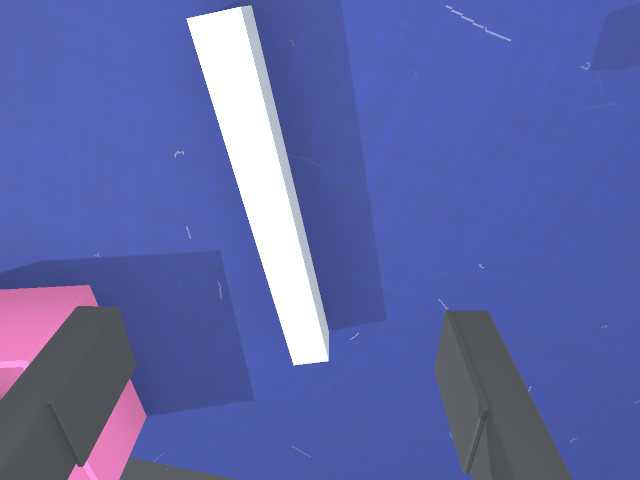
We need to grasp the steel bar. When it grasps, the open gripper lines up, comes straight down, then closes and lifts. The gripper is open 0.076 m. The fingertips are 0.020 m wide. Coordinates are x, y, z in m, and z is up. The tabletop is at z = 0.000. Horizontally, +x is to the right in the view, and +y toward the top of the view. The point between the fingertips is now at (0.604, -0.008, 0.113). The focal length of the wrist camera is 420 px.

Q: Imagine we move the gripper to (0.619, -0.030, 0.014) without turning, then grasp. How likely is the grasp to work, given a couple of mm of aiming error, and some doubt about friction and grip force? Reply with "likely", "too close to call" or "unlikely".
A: too close to call

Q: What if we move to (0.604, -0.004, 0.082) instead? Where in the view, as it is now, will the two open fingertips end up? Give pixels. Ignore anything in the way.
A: (166, 255) and (418, 257)

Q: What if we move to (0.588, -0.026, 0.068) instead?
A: (148, 285) and (359, 288)
